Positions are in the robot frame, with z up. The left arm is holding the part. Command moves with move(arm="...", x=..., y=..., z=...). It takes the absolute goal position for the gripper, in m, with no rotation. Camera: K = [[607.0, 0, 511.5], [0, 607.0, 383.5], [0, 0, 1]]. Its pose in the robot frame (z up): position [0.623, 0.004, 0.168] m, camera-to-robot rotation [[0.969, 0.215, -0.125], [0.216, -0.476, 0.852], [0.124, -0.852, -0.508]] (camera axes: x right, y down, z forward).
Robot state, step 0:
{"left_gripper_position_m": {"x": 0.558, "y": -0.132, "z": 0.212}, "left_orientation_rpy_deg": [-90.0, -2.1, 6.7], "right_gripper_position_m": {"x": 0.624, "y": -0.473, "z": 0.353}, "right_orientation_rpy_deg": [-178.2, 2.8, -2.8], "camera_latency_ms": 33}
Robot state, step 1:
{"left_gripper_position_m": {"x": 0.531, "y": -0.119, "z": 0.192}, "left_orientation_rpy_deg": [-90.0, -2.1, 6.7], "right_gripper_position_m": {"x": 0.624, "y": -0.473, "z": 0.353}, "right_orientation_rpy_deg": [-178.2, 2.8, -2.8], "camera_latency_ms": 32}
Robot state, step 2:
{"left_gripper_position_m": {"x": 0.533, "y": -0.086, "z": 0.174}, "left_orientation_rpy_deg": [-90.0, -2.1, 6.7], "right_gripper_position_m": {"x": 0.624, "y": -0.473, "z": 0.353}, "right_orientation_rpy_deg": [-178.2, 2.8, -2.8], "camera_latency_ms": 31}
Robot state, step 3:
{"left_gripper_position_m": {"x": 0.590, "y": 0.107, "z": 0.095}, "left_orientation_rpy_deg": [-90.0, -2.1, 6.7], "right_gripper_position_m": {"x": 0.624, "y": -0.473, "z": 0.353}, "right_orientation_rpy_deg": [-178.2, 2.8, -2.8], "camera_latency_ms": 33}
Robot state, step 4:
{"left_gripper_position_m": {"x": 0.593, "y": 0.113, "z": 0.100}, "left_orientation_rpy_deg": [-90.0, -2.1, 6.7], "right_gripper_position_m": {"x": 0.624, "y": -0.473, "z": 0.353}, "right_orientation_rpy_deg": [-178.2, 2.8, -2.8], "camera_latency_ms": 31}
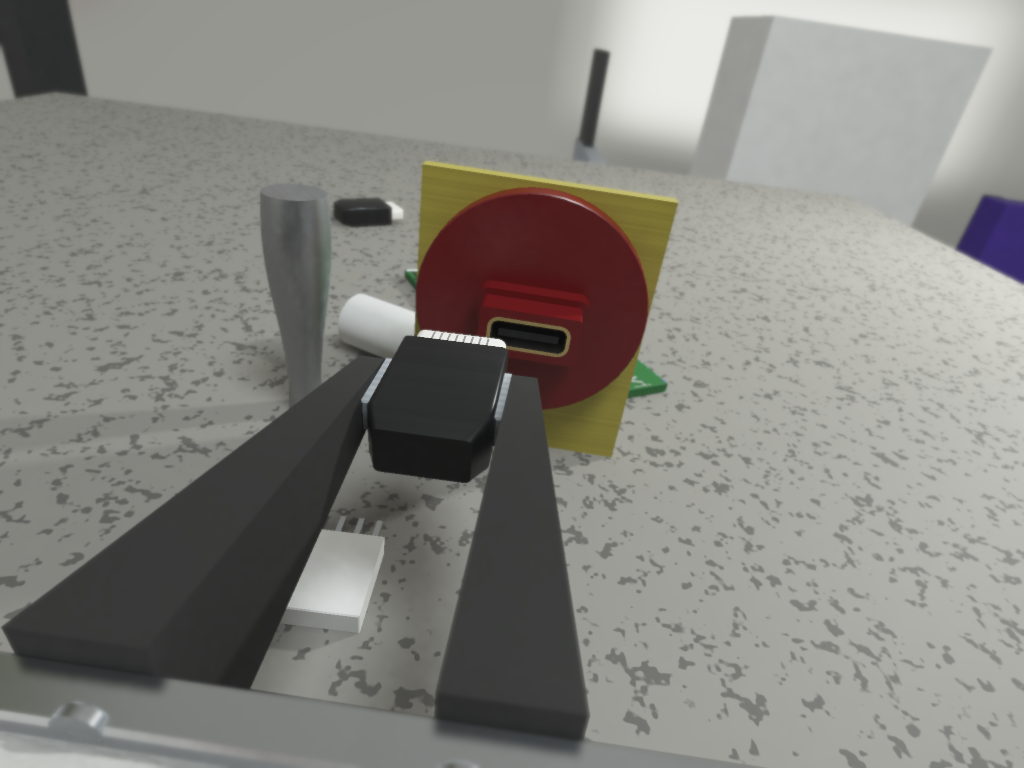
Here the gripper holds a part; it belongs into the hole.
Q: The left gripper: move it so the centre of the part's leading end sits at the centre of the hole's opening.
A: move(arm="left", x=0.605, y=0.140, z=0.093)
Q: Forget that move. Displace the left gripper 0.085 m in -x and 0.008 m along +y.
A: move(arm="left", x=0.508, y=0.121, z=0.100)
